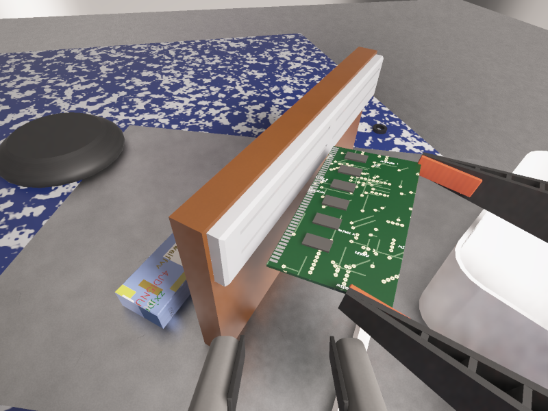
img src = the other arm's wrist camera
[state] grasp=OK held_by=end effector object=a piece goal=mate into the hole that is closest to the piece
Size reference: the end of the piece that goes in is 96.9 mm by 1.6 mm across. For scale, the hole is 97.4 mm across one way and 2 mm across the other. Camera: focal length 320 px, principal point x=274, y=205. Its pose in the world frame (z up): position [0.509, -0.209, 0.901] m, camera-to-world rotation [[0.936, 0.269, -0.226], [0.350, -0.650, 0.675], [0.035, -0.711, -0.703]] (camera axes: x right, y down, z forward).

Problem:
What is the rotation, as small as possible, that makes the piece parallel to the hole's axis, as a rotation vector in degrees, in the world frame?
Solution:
[1, 5, -5]

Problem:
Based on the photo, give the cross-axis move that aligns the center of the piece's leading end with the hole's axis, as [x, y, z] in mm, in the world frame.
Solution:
[0.2, 1.2, -1.0]

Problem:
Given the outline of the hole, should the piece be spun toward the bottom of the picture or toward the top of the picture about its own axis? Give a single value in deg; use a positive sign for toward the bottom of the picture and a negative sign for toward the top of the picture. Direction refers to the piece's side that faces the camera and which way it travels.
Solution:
0

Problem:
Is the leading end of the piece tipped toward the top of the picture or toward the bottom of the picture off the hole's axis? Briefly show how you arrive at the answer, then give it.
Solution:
Leading end at x=306, y=194
50 mm back along its center line: x=406, y=220
If it were straight, that would be at x=402, y=232
The difference has a component of 12.9 px toward the top of the picture
At about 2.15 px/mm, that's 12.9 / 2.15 = 6.0 mm
Its tail end leans asin(6.0 / 50) = 7° that way, so its leading end points toward the bottom of the picture
Answer: down

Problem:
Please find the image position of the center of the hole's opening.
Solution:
x=291, y=189

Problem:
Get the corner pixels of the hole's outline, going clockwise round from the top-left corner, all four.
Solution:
x=325, y=145, x=325, y=147, x=244, y=250, x=244, y=247

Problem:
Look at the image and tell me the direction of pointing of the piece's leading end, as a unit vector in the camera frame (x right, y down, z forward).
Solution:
[-0.91, -0.25, 0.33]

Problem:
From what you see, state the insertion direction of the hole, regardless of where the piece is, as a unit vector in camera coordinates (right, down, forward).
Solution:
[-0.87, -0.37, 0.33]

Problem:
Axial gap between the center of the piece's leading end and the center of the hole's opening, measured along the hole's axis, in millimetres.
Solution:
8.8 mm

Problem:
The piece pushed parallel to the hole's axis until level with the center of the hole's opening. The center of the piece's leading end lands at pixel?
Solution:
x=291, y=188
